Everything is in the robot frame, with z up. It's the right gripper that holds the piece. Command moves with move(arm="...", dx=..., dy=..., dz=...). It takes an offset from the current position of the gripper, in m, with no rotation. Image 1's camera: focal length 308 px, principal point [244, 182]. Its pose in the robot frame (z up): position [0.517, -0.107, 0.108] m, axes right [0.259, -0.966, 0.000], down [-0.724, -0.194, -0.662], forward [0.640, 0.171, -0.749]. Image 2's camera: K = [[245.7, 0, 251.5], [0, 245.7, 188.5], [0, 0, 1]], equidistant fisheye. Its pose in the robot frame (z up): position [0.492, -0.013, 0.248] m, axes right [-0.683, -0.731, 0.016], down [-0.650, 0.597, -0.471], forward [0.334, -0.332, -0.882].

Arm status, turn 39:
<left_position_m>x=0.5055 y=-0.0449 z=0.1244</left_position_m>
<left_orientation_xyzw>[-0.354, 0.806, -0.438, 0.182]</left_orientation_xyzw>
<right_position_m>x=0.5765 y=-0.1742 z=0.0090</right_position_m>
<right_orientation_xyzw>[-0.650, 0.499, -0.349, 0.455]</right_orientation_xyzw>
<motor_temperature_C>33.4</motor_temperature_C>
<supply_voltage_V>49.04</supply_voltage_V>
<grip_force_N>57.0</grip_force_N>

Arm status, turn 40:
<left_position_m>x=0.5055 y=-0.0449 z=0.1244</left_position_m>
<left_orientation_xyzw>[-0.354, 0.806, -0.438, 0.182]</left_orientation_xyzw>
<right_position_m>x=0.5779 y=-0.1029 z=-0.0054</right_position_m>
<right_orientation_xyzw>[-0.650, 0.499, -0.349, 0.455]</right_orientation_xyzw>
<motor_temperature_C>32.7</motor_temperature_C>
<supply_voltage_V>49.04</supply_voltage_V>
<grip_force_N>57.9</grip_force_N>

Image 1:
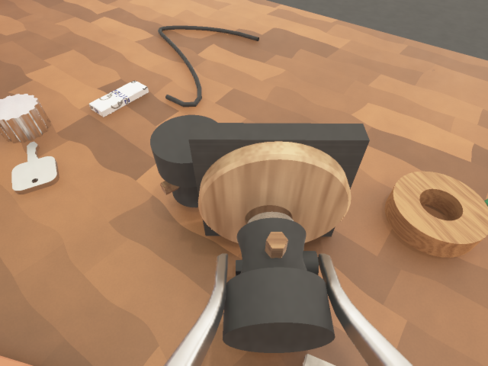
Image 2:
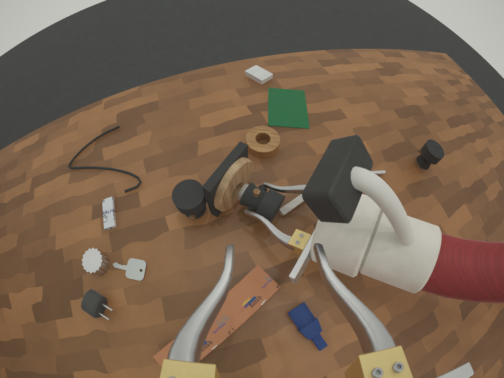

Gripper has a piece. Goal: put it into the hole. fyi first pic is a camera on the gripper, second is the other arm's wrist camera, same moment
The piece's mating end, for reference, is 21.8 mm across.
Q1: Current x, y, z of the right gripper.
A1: x=0.5779 y=-0.1029 z=-0.0054
